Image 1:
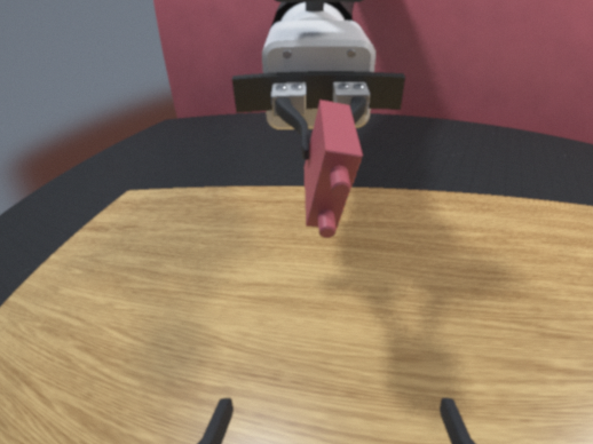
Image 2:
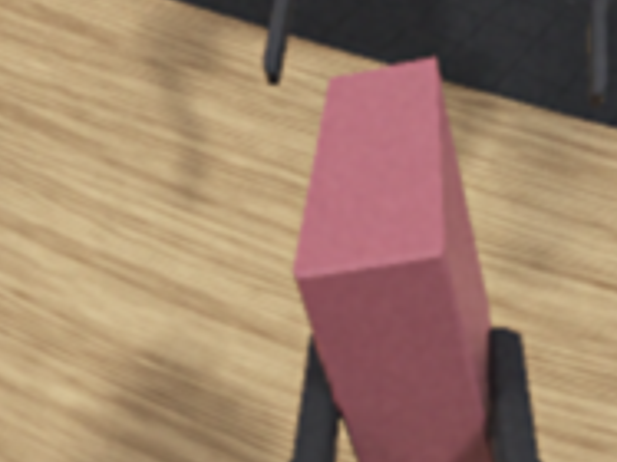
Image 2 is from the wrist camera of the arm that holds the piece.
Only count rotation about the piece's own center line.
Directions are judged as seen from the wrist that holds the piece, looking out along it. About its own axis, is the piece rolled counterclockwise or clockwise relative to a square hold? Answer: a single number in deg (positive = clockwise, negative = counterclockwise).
-11.6
